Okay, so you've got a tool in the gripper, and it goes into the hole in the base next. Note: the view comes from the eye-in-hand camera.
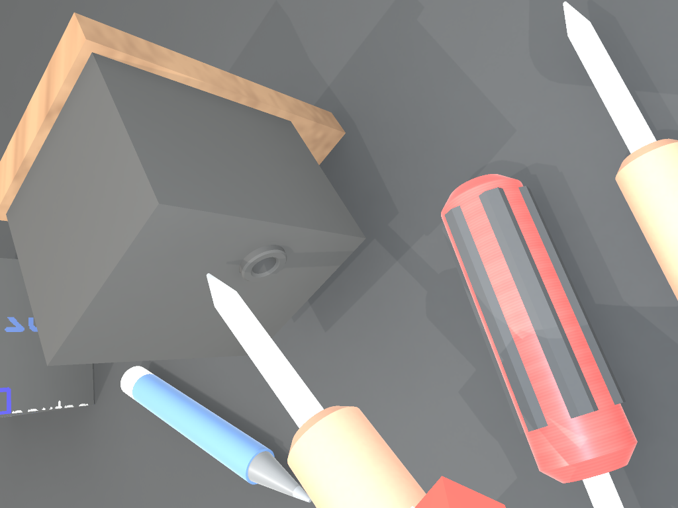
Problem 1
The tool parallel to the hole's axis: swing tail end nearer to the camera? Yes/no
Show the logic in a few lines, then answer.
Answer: If it were straight, the tool would be seen about 58° from end-on
It's seen about 51° from end-on
Its tail end leans 58 - 51 = 7° nearer to the camera, so its tip points further from the camera
Final answer: no

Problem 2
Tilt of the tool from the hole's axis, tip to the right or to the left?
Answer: left

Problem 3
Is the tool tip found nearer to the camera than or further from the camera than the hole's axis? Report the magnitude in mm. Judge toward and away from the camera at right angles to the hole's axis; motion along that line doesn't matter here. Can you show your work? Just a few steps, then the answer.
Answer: Tip at (208, 274), hole at (265, 267)
Gap along the axis ≈ 1.5 mm
Pushed straight in, it lands at (205, 268)
Its miss has a component of 24.9 px nearer to the camera
Scale that way ≈ 2.74 px/mm
Offset = 24.9 / 2.74 = 9.1 mm
Final answer: 9.1 mm nearer

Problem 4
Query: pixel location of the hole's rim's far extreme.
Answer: (267, 273)

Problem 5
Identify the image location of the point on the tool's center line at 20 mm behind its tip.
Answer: (262, 350)

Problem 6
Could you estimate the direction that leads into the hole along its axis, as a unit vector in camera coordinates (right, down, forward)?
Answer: [-0.45, -0.75, 0.48]

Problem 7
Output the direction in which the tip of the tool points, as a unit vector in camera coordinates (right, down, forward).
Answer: [-0.57, -0.62, 0.54]

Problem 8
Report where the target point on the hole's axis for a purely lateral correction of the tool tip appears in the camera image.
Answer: (268, 273)

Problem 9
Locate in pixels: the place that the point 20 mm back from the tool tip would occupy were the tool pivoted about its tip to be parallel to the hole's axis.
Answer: (249, 365)
